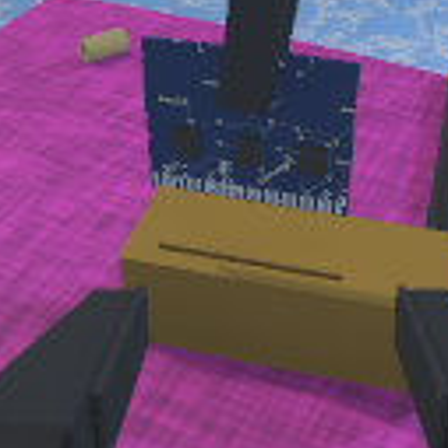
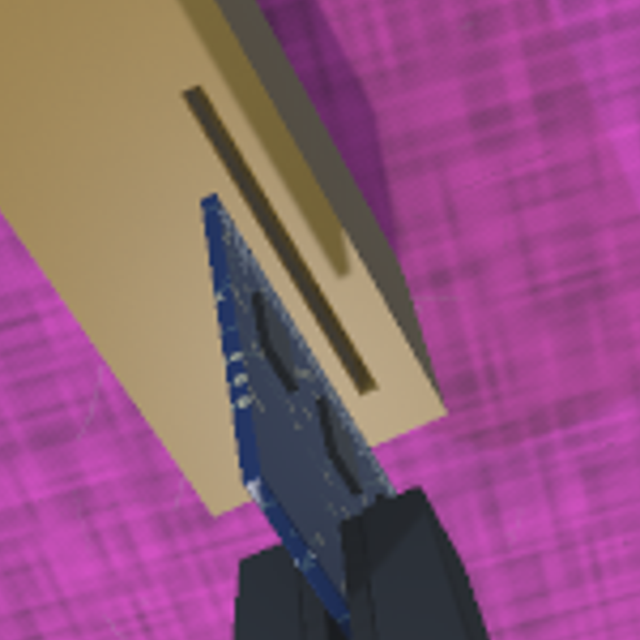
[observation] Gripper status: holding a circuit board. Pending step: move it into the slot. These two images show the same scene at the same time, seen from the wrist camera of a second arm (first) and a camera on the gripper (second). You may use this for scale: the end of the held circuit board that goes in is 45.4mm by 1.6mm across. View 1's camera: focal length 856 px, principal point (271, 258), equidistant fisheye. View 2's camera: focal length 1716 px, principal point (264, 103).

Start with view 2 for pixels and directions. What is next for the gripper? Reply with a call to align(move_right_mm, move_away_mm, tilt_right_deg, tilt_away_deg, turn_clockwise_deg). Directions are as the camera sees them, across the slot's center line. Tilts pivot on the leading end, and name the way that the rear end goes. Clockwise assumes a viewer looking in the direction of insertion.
align(0.1, -0.1, 0, 0, 0)
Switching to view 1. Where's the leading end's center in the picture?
(247, 198)
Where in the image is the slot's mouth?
(247, 261)
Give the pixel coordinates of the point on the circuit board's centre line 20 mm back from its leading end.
(247, 124)
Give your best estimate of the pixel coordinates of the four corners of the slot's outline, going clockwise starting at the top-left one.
(159, 242), (342, 275), (340, 280), (156, 247)
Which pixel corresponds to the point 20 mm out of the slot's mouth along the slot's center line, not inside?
(247, 194)
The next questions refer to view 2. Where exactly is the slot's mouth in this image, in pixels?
(285, 249)
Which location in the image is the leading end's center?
(309, 361)
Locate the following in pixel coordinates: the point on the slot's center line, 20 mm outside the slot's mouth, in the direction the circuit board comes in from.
(311, 368)
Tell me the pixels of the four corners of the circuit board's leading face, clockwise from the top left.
(201, 201), (217, 193), (403, 501), (389, 507)
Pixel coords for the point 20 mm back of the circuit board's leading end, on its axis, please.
(339, 504)
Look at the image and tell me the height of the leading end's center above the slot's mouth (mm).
18.9 mm
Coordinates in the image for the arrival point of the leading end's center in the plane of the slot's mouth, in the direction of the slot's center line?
(285, 250)
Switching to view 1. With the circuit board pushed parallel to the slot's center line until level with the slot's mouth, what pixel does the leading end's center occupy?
(247, 261)
